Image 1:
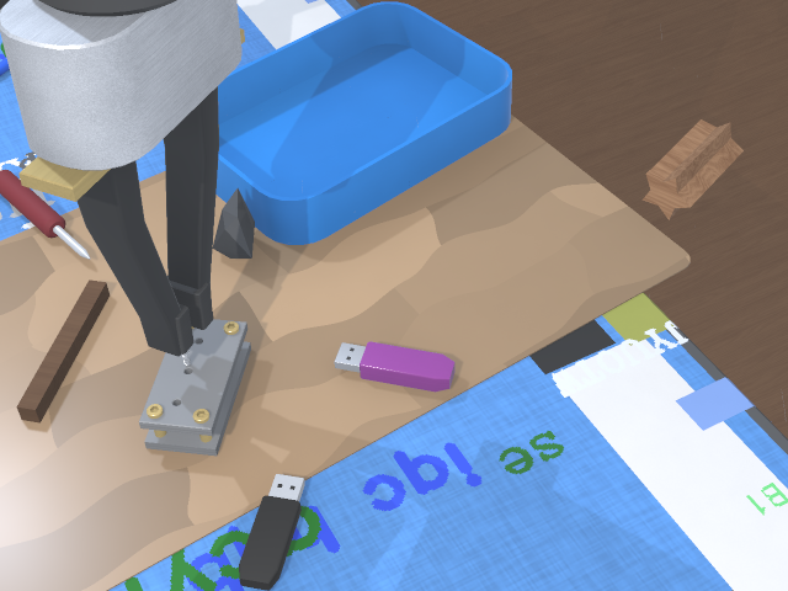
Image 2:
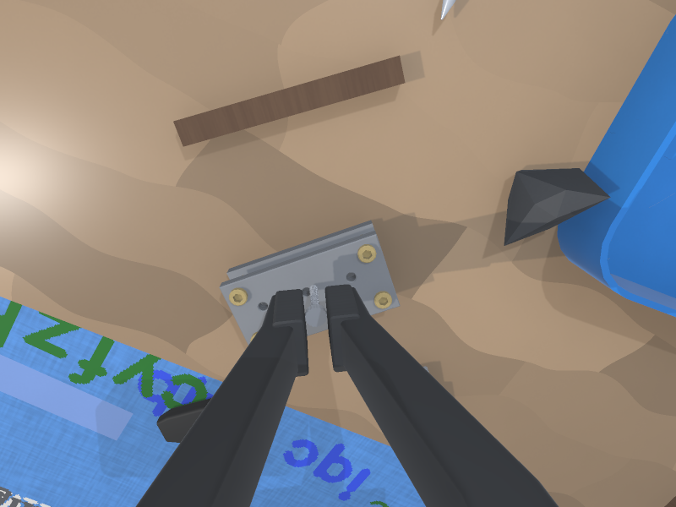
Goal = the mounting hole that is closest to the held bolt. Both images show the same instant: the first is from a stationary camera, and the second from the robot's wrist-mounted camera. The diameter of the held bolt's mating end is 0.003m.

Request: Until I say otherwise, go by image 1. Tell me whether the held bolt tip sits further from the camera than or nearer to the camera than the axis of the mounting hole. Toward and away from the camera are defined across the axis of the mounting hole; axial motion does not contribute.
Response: further
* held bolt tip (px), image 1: (187, 363)
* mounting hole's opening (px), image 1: (188, 370)
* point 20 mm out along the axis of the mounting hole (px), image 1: (180, 339)
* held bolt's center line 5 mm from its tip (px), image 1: (185, 355)
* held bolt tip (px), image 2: (313, 288)
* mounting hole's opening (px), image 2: (306, 292)
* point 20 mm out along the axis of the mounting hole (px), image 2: (304, 319)
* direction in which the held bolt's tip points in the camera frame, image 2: [-0.10, -0.35, 0.93]
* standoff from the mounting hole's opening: 1.1 mm
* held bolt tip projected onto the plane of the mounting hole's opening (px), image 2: (313, 287)
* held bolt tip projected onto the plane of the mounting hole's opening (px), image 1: (187, 365)
